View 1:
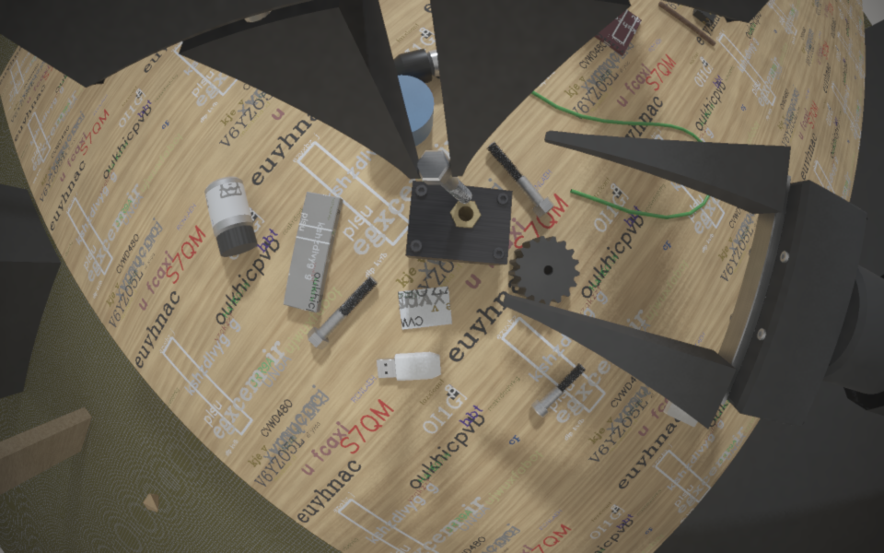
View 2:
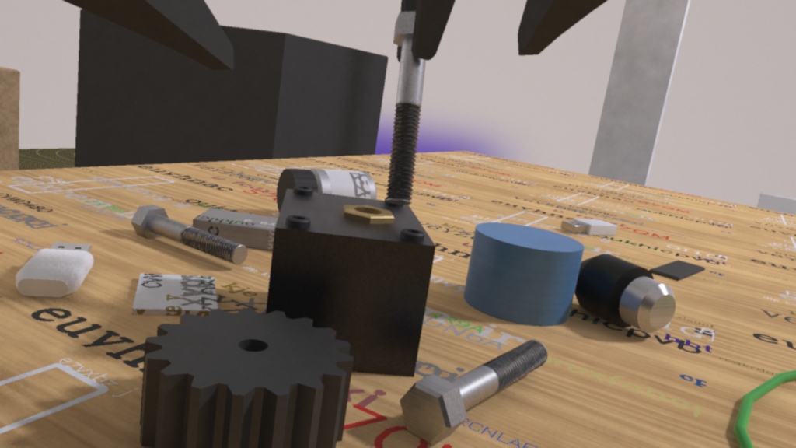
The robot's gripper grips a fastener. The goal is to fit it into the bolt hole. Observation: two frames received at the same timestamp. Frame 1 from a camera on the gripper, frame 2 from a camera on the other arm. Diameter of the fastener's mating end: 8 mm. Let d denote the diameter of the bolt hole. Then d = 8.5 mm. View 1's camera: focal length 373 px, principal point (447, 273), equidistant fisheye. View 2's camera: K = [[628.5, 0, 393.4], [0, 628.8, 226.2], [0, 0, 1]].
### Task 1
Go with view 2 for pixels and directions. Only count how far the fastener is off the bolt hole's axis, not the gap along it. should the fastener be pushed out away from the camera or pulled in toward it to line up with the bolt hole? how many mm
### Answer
pulled in toward the camera, 3 mm

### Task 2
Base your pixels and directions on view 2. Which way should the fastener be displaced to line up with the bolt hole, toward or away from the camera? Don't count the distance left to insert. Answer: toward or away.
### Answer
toward

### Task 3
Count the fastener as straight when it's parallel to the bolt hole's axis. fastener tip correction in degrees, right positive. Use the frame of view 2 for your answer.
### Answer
-2

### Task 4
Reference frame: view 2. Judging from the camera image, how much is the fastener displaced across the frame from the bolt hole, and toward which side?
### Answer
8 mm toward the right

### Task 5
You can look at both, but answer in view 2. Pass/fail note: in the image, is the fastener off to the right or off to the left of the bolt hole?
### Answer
Off to the right

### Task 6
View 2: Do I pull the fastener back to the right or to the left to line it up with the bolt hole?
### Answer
left

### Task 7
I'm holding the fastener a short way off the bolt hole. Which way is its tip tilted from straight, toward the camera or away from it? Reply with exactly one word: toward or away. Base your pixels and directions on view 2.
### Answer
toward

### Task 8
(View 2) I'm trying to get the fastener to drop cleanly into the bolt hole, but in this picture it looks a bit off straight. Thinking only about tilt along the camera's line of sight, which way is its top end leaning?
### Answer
Away from the camera
